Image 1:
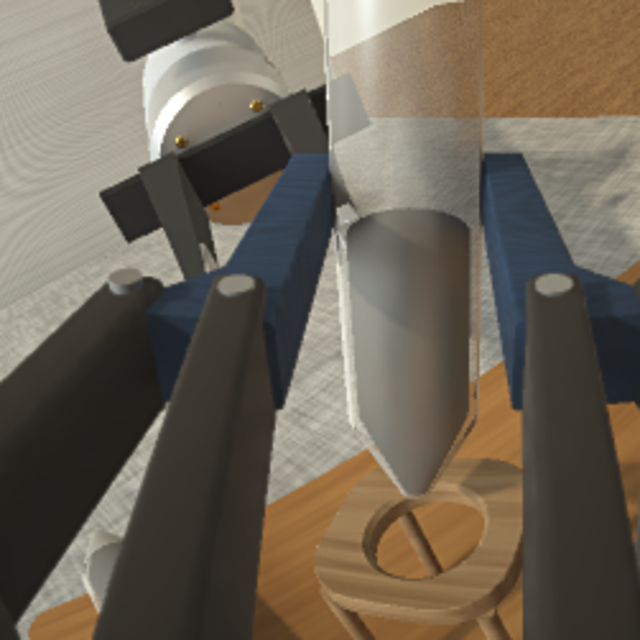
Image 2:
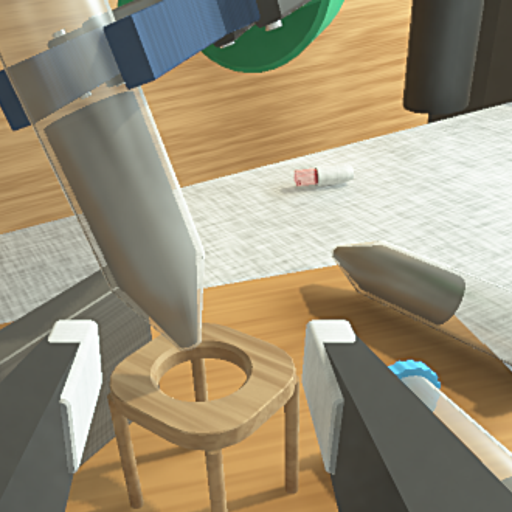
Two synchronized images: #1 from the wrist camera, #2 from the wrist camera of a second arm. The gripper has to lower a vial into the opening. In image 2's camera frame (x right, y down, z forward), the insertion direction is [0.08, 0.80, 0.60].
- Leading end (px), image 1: (416, 489)
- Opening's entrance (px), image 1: (424, 529)
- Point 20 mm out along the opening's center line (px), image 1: (398, 478)
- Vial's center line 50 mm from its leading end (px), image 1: (410, 324)
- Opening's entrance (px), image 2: (201, 369)
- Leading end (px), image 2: (189, 344)
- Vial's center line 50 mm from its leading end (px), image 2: (123, 190)
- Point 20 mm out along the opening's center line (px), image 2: (195, 316)
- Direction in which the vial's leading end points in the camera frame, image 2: [0.35, 0.80, 0.49]
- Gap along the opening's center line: 1.17 cm
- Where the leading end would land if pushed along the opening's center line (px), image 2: (193, 374)
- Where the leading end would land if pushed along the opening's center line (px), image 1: (430, 518)

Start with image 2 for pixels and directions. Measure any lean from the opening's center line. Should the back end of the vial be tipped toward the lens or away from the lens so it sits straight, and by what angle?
Toward the lens, 6°

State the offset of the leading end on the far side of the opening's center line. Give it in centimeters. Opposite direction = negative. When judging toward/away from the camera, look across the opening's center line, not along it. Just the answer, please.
-0.25

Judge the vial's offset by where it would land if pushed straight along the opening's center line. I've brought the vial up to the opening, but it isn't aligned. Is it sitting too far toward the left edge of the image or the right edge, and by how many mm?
The left edge, 2.8 mm

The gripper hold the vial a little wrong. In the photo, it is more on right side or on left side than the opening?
Left side

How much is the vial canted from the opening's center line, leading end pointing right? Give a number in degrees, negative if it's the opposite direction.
+15

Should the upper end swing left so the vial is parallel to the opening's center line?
No

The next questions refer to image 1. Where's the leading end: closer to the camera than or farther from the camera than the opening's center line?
Farther
